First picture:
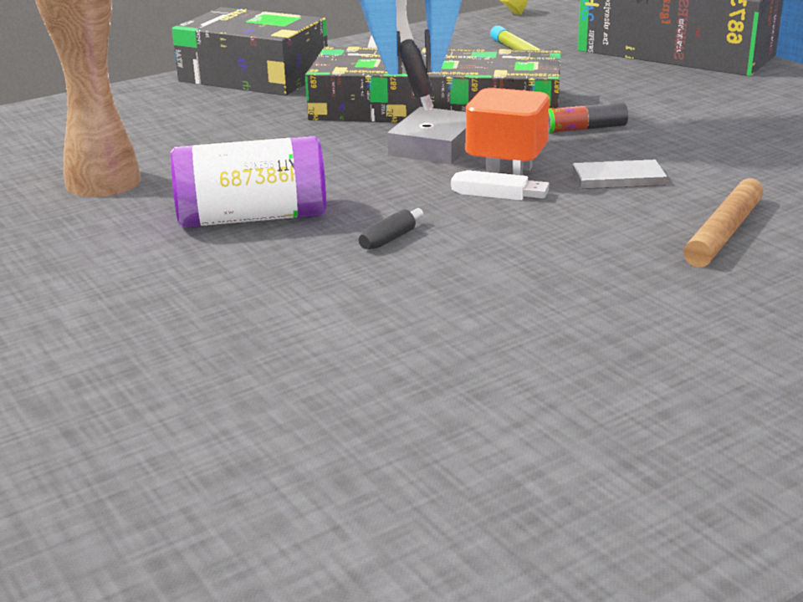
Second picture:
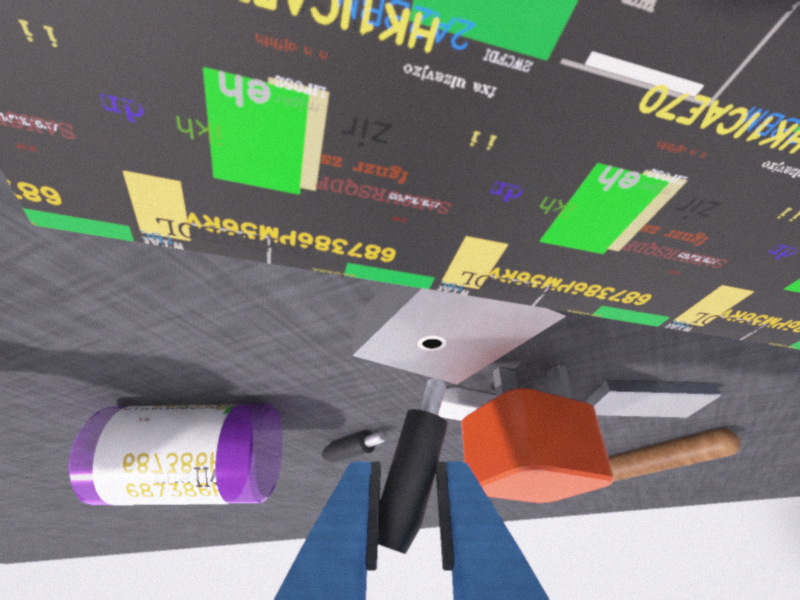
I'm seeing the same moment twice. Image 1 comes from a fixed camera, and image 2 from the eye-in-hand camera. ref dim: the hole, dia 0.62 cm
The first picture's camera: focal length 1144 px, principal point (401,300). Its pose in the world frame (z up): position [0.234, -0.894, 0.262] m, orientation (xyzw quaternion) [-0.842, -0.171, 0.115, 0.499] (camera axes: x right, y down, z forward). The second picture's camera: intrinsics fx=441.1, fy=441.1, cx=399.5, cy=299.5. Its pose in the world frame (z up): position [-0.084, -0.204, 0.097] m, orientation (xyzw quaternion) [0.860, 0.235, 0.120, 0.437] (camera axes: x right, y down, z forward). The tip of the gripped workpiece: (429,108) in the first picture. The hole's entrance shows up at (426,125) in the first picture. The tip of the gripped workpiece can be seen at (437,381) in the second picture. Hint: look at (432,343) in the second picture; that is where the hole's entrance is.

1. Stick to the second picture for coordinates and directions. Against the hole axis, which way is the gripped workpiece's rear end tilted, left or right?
left
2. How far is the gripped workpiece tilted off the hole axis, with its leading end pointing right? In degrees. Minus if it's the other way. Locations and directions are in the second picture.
18
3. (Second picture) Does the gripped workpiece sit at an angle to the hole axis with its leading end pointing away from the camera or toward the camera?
toward
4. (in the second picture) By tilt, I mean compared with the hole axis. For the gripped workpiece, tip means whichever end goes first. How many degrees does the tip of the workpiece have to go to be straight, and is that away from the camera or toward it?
4°, away from the camera
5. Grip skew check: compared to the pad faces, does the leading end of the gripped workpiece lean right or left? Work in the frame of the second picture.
right
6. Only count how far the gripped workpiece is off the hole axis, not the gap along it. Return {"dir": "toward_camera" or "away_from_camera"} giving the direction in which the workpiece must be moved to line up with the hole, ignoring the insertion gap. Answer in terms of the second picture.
{"dir": "toward_camera"}
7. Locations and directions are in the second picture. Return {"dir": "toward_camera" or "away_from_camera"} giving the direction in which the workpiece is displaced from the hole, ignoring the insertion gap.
{"dir": "away_from_camera"}
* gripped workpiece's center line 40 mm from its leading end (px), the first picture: (408,48)
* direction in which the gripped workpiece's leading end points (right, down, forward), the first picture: [0.31, 0.77, 0.56]
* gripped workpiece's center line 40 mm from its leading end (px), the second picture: (395,531)
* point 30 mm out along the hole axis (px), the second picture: (437,444)
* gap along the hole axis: 11.2 mm
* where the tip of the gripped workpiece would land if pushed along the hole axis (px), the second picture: (435,347)
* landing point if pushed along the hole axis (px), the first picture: (429,126)
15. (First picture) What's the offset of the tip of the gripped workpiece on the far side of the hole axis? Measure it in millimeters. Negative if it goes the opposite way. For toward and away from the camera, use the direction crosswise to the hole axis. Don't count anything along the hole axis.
-2.0
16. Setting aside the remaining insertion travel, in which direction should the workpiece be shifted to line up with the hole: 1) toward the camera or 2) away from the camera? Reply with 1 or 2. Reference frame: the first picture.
2
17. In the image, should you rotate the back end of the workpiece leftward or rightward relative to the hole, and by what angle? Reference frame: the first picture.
Rightward, 16°
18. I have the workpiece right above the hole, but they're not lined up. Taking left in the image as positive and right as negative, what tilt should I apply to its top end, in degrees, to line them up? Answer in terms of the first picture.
-16°
